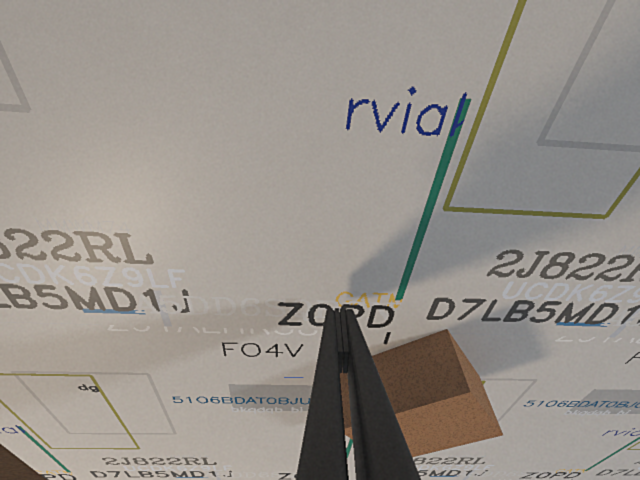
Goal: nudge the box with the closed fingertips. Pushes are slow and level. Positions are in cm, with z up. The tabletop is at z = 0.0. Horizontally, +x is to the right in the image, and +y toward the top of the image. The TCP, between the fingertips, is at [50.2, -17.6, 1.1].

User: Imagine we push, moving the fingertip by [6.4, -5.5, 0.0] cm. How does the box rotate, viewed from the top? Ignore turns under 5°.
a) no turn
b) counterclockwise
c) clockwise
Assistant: c

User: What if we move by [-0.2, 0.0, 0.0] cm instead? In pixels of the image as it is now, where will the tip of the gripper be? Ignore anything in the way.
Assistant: [334, 318]
